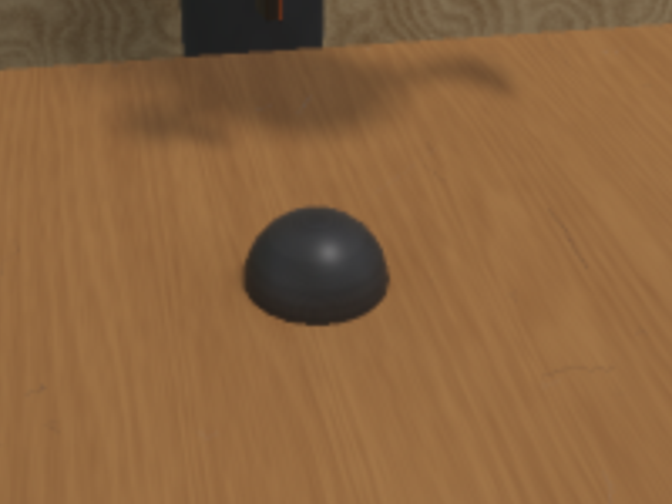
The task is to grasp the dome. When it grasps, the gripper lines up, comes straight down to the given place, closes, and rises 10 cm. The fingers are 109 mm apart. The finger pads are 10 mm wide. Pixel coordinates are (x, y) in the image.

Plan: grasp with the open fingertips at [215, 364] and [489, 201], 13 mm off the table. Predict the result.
A finger catches its edge, and pushes it aside.
